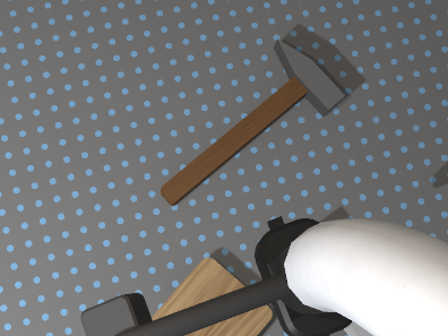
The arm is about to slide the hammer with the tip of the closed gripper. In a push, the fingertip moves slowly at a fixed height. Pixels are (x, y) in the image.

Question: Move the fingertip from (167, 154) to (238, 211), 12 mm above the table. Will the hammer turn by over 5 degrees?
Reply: Yes
